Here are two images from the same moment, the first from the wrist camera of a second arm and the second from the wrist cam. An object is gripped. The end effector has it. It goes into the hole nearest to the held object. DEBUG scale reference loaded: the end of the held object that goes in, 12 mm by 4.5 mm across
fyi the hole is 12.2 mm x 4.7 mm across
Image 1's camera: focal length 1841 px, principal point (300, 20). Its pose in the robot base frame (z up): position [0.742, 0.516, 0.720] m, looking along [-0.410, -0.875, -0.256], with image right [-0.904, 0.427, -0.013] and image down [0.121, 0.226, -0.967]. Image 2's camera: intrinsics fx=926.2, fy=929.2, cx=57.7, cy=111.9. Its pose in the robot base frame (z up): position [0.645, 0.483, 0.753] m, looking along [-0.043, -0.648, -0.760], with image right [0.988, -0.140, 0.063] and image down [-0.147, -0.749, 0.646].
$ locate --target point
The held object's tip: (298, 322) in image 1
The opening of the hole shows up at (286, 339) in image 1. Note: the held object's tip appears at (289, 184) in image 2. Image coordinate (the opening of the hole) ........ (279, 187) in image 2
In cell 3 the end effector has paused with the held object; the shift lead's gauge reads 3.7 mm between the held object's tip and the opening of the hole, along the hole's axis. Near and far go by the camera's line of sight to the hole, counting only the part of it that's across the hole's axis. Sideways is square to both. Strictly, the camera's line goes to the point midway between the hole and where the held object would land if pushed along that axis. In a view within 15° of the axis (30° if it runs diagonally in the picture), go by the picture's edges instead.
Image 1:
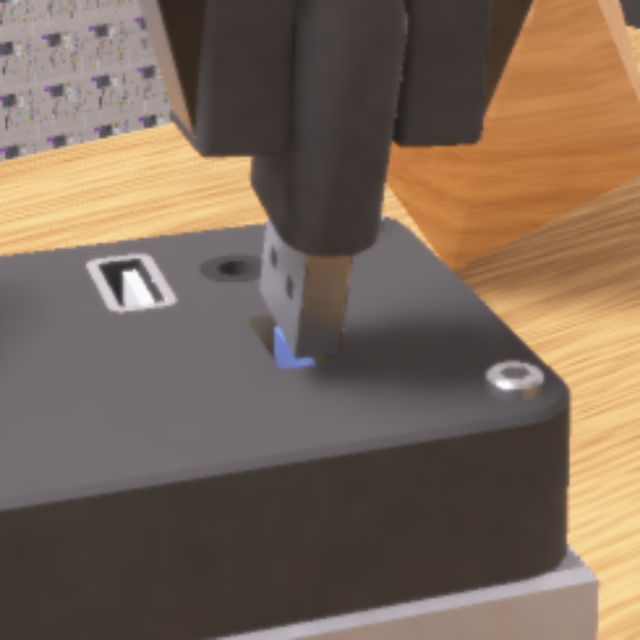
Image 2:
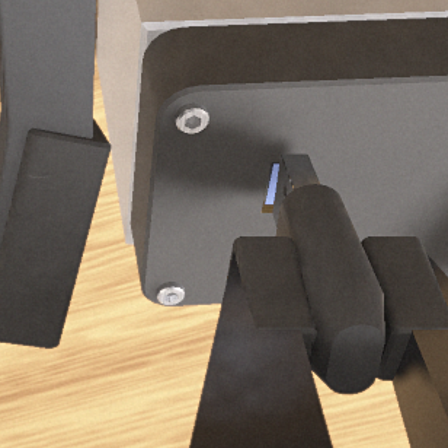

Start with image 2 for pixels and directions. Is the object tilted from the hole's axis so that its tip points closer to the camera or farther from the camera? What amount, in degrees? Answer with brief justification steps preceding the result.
Tip at (289, 184)
30 mm back along its center line: (336, 311)
If it were straight, that would be at (344, 338)
The difference has a component of 24.3 px closer to the camera
At about 4.26 px/mm, that's 24.3 / 4.26 = 5.7 mm
Its tail end leans asin(5.7 / 30) = 11° that way, so its tip points farther from the camera
So: Farther, 11°
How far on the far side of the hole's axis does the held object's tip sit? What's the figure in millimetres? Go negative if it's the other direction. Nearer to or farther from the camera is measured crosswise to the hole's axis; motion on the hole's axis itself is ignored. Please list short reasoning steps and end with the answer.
Image 2: tip at (289, 184), hole at (279, 187)
Image 1: tip at (298, 322), hole at (286, 339)
Let g be the gap along the axis, d the offset away from image 2's camera, and s the offset to the right in image 2
s ≈ 1.7 mm
In image 2 it looks 0.0 mm out along the axis: 0.74 g + 0.67 d = 0.0
In image 1 it looks 1.2 mm across the axis (right is positive): -0.62 d - 0.78 s = 1.2
Solving: g = 3.7 mm, d = -4.1 mm
So: -4.1
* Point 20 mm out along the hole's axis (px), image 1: (282, 143)
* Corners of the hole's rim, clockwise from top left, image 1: (245, 318), (290, 311), (328, 362), (280, 369)
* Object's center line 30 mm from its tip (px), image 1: (334, 32)
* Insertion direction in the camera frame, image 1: [0.01, 0.97, 0.26]
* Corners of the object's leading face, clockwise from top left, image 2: (280, 153), (308, 153), (299, 214), (271, 214)
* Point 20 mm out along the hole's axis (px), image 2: (311, 280)
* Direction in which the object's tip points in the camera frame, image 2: [0.01, -0.50, 0.86]
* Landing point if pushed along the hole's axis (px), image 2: (284, 168)
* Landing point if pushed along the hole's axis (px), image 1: (298, 358)
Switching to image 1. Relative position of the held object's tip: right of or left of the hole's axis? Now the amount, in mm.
Right, 1.2 mm
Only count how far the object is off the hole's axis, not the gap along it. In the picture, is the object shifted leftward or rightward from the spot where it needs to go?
It's shifted rightward.
